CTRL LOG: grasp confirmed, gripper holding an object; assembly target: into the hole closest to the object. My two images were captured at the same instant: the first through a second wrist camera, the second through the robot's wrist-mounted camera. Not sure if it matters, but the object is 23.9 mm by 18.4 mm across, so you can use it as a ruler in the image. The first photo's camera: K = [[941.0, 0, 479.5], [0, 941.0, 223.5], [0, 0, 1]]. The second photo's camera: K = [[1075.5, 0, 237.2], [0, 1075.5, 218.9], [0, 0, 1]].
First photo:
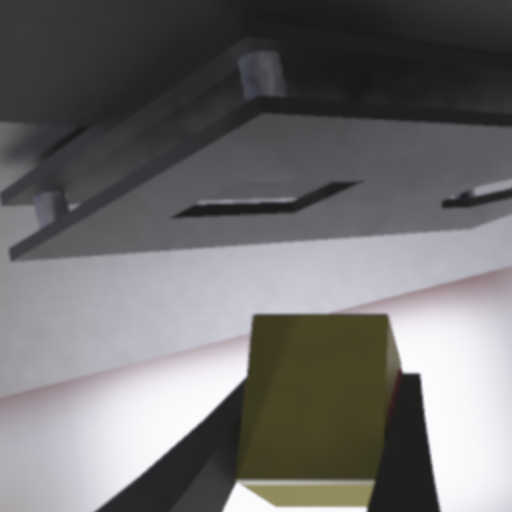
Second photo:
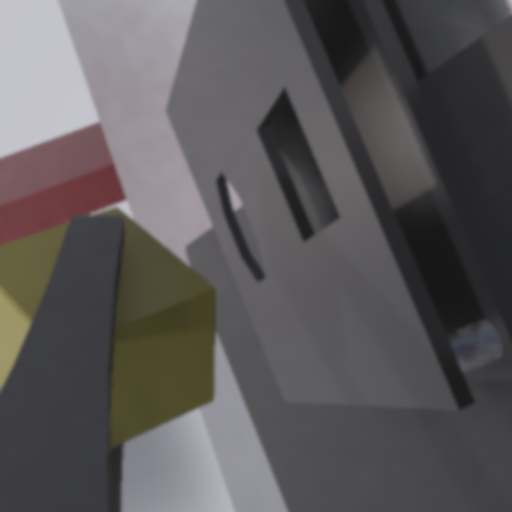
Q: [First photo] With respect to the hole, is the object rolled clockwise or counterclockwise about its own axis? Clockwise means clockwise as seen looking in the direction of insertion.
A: Clockwise
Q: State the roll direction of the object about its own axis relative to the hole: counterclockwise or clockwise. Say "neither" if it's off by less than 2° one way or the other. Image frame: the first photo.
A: Clockwise
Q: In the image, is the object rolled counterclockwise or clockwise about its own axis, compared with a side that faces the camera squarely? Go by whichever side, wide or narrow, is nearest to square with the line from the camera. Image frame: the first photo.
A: Counterclockwise
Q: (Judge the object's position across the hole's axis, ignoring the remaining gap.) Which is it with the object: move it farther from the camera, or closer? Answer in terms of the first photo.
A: Move it farther from the camera, 9.3 mm.
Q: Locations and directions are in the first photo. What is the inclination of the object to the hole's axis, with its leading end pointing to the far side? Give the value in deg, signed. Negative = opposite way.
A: 14
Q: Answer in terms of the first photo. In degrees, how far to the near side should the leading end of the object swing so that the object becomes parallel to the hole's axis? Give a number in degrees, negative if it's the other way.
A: 14
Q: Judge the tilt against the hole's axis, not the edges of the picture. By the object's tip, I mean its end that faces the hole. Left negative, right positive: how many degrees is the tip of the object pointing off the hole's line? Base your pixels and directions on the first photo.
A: 15°
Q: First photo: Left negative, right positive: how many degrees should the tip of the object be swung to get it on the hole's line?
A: -15°
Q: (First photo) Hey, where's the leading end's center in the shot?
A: (333, 338)
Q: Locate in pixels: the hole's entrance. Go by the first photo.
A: (268, 199)
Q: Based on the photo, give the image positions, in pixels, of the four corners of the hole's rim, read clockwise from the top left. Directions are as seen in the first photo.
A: (167, 218), (236, 182), (364, 181), (294, 213)
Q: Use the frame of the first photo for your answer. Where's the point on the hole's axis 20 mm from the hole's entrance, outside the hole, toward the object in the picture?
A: (293, 323)
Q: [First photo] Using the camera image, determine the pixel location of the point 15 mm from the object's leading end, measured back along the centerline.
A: (326, 442)
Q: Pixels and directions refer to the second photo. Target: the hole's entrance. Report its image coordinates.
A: (294, 170)
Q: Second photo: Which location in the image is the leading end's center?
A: (166, 300)
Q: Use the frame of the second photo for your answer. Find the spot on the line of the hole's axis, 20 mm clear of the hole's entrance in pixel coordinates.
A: (165, 220)
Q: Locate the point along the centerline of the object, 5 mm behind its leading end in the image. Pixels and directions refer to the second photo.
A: (135, 313)
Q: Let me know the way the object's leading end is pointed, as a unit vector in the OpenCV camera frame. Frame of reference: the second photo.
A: [0.81, -0.29, 0.51]
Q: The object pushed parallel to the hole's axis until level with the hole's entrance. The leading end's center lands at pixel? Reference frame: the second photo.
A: (326, 236)
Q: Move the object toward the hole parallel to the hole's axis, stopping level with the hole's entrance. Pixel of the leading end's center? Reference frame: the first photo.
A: (299, 179)
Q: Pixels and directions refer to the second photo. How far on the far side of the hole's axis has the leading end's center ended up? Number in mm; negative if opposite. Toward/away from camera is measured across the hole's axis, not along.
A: -2.6
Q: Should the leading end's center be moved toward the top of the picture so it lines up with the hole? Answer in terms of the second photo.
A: Yes
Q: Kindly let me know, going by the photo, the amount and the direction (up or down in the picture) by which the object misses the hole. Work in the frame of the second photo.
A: Down, 10.4 mm
